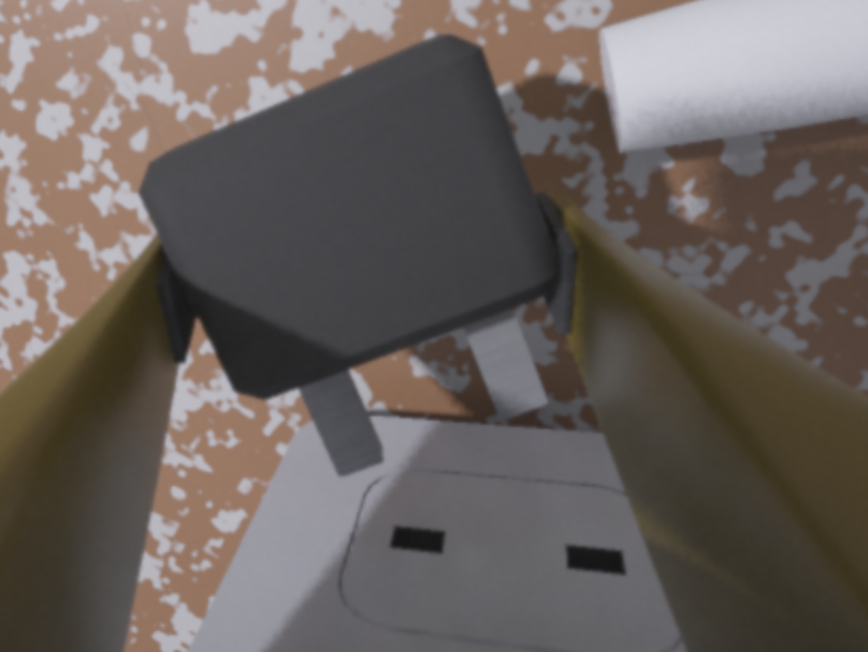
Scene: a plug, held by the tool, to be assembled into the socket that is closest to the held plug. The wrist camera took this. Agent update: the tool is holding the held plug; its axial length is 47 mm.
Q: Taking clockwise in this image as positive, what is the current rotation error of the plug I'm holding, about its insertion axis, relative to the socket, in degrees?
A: -12.4°
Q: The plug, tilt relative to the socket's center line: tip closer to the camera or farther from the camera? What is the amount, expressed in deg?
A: closer, 0.9°
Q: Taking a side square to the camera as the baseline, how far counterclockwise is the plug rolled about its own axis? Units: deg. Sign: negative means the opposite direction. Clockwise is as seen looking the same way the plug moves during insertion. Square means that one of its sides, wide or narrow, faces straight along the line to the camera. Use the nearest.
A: -4.8
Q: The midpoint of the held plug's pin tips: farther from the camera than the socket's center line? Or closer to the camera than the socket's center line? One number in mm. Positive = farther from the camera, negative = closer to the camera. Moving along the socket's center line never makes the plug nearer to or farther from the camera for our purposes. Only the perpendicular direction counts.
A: 5
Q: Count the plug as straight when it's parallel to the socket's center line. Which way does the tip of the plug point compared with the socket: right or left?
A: Right
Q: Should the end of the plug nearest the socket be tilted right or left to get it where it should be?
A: left
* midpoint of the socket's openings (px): (504, 549)
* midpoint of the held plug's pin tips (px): (441, 436)
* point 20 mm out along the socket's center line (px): (508, 411)
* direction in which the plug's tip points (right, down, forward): [0.39, 0.89, 0.23]
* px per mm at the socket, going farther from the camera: 5.3
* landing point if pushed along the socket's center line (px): (441, 519)
